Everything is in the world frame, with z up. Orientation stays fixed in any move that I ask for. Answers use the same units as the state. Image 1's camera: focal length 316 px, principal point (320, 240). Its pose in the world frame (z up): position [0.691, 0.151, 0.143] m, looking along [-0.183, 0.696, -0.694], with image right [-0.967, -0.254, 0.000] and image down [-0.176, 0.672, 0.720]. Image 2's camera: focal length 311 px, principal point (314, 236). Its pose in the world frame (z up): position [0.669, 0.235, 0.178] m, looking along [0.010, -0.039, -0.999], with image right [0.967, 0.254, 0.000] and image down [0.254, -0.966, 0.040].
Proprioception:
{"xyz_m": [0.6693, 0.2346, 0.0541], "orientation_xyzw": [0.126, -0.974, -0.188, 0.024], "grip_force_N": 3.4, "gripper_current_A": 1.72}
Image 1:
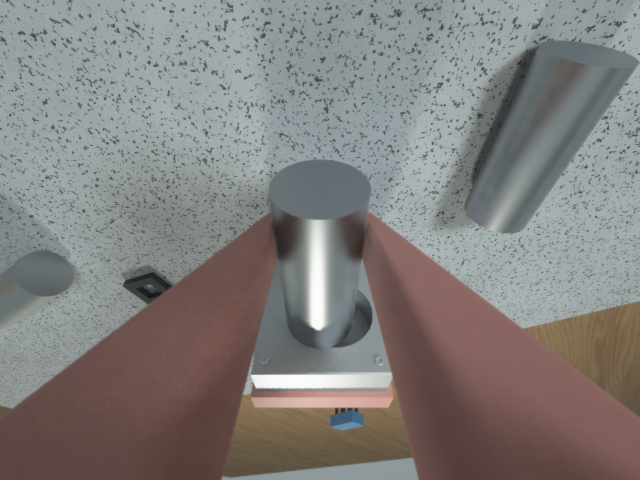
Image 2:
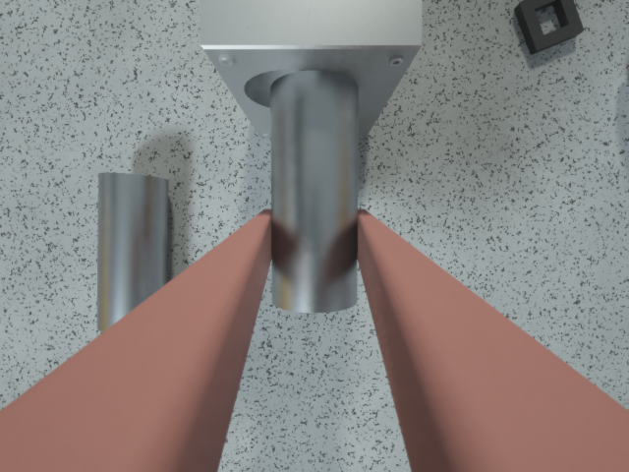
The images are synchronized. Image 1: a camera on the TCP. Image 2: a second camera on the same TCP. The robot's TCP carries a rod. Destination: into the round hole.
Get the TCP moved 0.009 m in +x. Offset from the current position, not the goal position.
[0.0090, 0.0000, 0.0000]

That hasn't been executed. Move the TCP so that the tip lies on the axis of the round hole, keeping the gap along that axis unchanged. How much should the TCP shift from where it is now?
[-0.0073, -0.0019, -0.0031]
